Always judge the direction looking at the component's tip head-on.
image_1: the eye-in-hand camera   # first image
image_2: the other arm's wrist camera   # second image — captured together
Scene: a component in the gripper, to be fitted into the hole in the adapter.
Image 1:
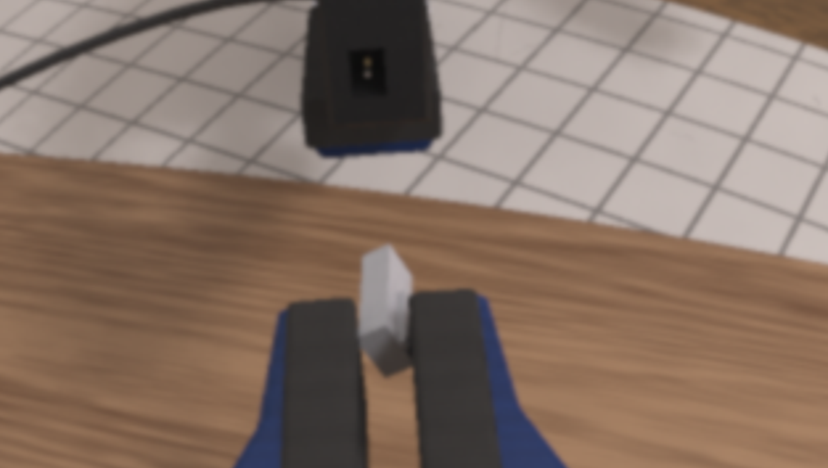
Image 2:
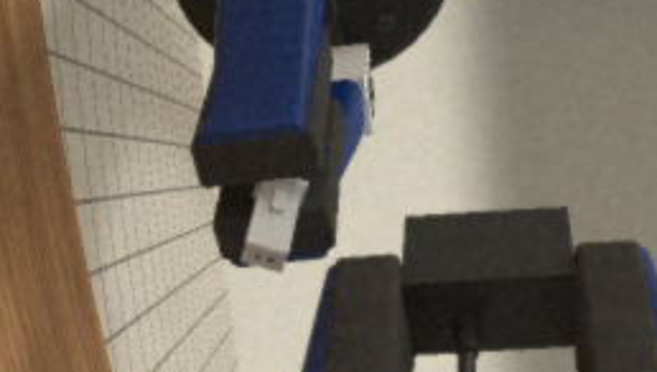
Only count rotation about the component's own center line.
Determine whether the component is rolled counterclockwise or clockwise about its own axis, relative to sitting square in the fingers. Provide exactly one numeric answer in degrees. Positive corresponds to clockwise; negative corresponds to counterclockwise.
26
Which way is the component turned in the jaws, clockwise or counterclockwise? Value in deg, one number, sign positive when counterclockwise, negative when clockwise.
-26
